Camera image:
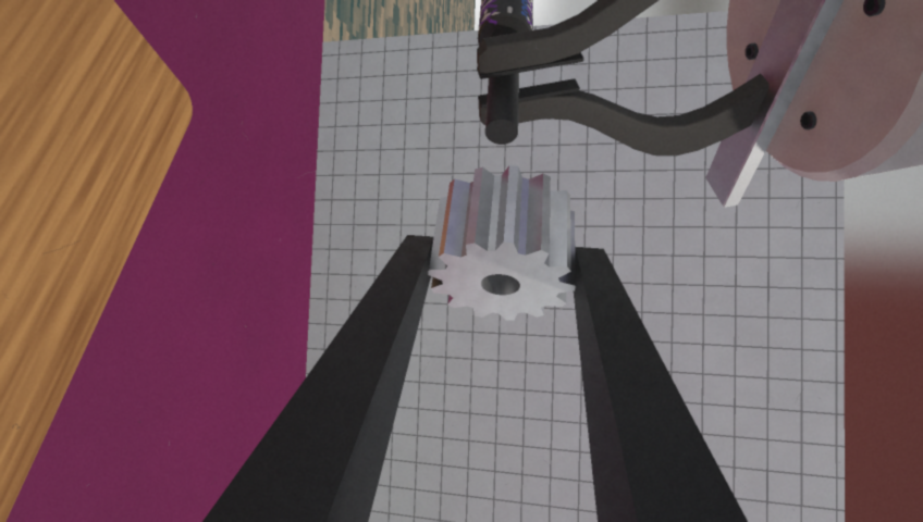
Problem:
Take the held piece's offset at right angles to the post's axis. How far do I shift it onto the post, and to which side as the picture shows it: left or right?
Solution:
1.7 mm to the left

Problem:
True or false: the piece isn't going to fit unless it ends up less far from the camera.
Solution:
True

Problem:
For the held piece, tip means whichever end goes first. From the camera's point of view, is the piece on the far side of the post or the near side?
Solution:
The far side

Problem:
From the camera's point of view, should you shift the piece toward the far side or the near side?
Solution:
The near side

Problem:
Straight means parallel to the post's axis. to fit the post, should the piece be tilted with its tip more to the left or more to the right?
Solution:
left

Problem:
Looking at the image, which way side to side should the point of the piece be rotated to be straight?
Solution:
Left
